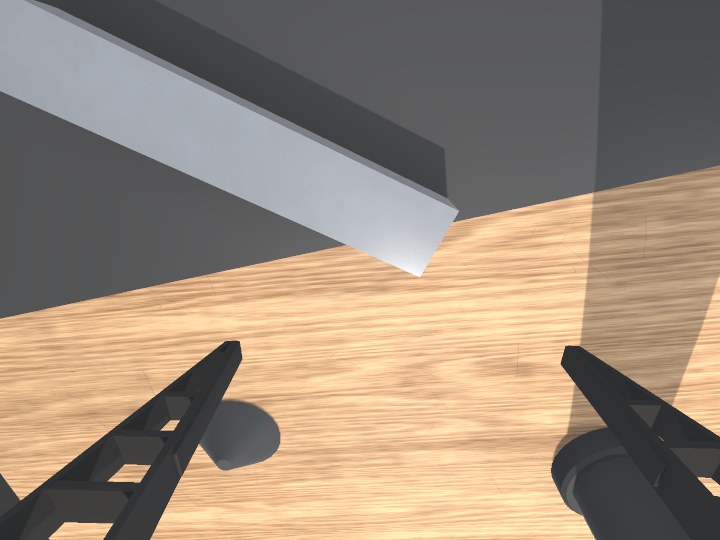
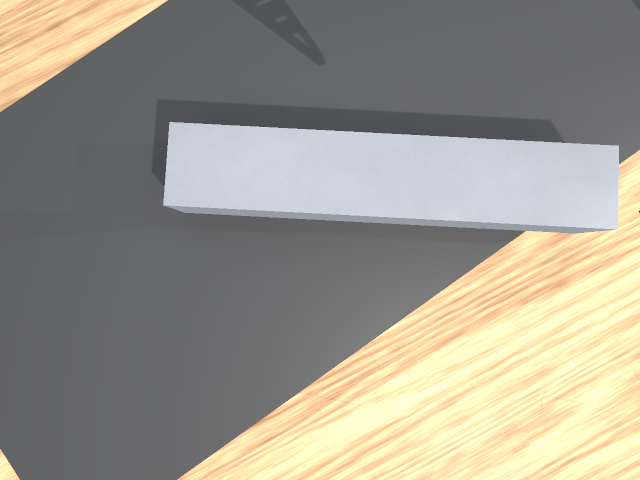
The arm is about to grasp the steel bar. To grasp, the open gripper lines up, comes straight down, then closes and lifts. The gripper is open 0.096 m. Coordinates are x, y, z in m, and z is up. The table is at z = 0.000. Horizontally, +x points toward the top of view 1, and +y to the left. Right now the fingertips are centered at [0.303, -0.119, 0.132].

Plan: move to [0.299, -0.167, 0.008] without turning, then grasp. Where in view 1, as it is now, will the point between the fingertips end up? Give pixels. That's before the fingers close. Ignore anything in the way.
[461, 235]

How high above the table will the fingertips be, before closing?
0.008 m

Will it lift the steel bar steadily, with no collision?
No

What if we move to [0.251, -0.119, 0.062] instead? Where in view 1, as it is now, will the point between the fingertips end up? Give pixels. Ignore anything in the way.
[385, 351]

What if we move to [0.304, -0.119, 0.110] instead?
[395, 311]

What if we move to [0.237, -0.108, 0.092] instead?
[363, 412]

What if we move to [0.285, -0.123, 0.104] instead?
[401, 345]

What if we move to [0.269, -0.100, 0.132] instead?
[338, 434]

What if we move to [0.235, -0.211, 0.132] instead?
[640, 506]

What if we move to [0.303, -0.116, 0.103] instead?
[386, 304]

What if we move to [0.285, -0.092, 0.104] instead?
[323, 345]
